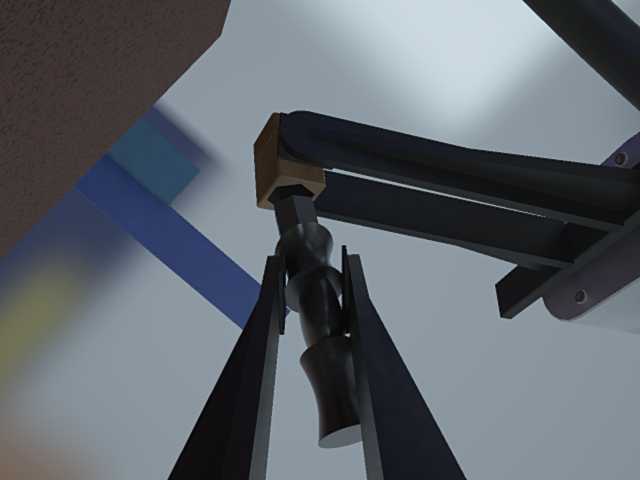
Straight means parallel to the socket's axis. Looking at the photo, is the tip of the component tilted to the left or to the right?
To the left.
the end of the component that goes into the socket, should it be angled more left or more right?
right
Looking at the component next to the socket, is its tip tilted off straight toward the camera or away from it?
Its tip is tilted off toward the camera.
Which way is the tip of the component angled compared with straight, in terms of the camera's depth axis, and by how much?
Toward the camera, 3°
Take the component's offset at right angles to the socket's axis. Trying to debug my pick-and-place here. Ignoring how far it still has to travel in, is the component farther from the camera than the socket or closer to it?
Closer
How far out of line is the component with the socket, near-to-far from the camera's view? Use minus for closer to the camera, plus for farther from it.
-6.2 mm
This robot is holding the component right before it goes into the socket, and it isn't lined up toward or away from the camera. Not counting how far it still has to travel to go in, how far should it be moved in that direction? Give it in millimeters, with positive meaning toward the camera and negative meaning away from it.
-6.2 mm
